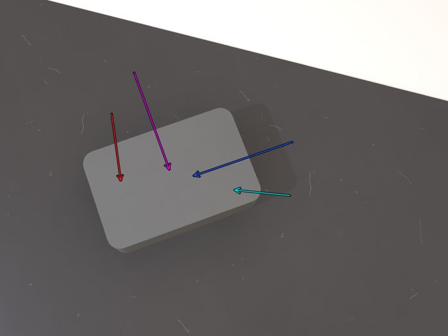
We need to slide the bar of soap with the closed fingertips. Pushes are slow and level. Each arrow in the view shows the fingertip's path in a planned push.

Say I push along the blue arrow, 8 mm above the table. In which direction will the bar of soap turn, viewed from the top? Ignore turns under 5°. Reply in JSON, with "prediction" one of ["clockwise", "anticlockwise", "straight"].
{"prediction": "straight"}

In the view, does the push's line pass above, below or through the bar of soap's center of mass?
Through it
